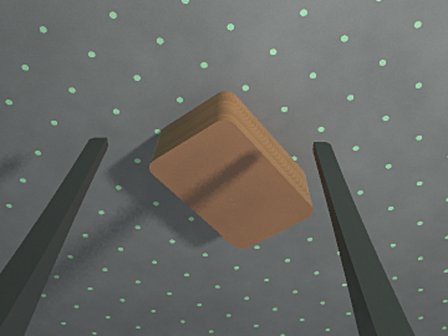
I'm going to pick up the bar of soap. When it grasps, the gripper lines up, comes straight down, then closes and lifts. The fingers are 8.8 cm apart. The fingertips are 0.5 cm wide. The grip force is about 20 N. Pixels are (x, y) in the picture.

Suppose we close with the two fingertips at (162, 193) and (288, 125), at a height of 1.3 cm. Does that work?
Yes
